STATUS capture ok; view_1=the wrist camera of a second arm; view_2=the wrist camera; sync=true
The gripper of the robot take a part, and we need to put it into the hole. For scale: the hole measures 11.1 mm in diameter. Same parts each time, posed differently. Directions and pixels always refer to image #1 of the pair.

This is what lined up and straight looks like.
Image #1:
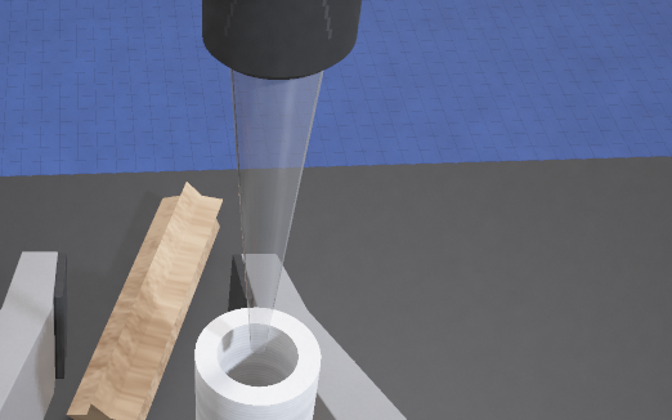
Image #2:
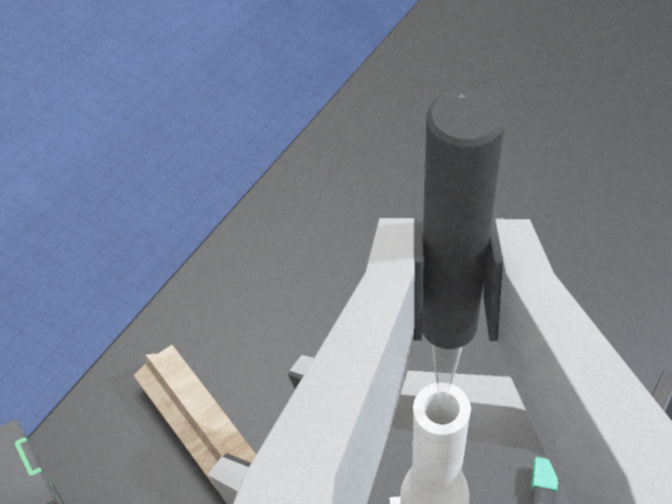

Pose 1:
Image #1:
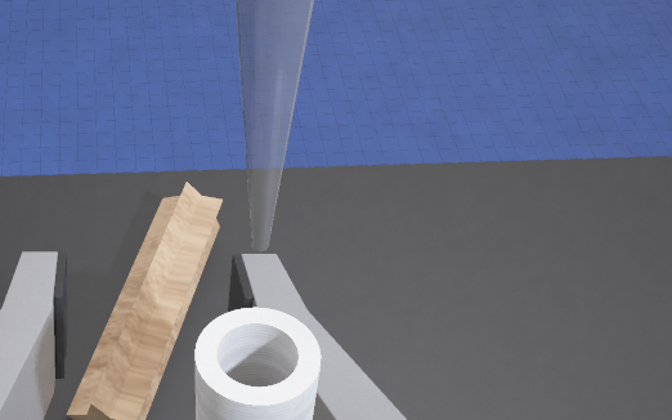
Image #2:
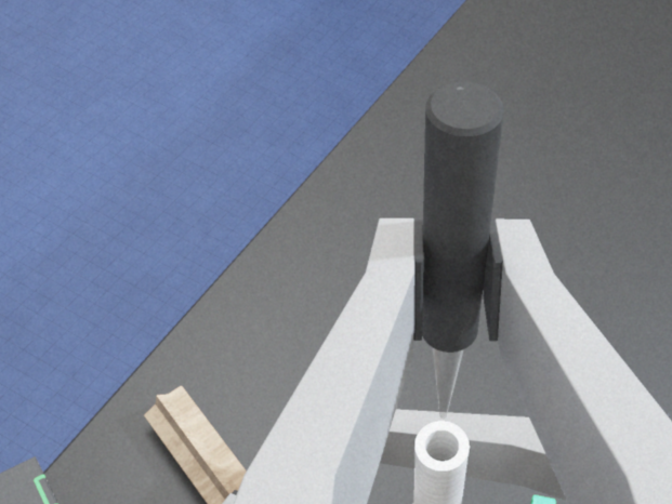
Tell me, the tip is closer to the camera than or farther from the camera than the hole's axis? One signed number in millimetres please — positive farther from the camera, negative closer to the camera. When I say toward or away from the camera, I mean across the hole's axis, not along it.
0.1

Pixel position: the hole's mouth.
(257, 354)

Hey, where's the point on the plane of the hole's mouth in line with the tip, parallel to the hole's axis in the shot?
(253, 353)

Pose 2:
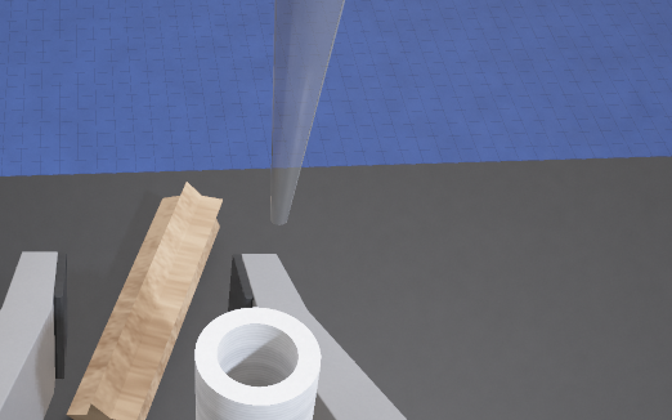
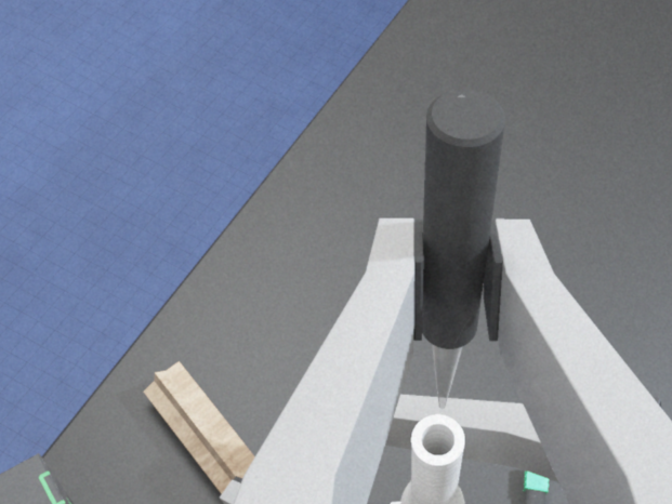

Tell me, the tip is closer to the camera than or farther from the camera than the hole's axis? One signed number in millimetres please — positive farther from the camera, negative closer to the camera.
0.5

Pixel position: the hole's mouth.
(257, 354)

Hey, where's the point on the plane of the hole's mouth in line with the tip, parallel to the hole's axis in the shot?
(268, 352)

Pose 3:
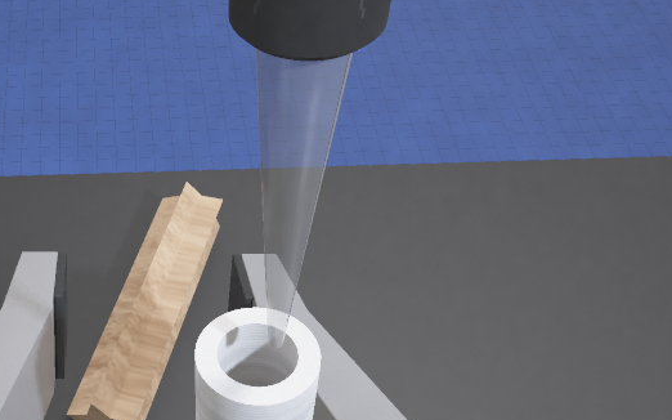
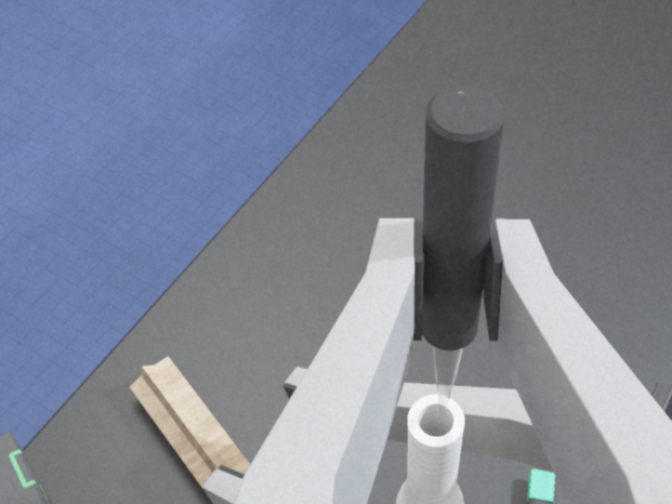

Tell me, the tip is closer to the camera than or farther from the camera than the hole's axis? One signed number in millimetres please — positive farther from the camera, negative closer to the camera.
-0.7

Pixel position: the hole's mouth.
(257, 354)

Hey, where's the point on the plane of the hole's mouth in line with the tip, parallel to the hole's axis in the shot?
(274, 359)

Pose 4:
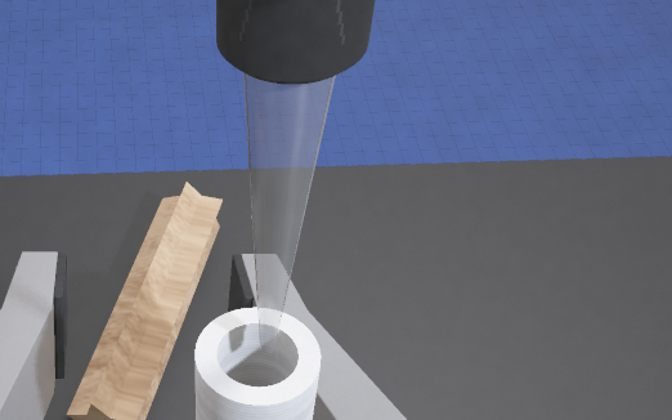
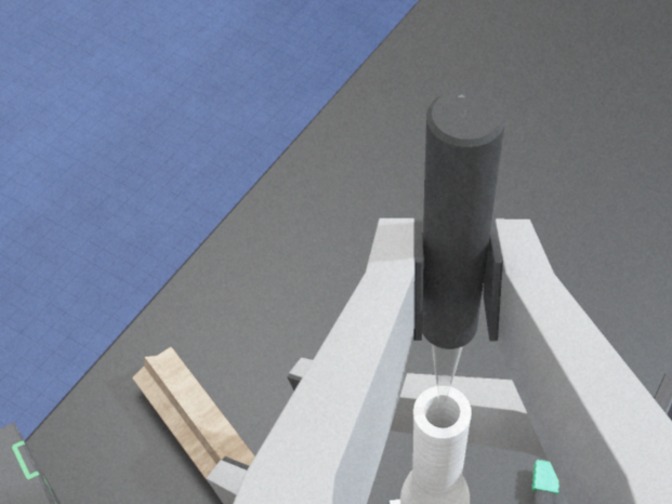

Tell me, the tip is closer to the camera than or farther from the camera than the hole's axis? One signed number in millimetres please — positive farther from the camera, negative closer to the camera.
1.1

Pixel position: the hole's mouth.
(257, 354)

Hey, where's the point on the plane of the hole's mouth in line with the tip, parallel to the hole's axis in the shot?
(267, 348)
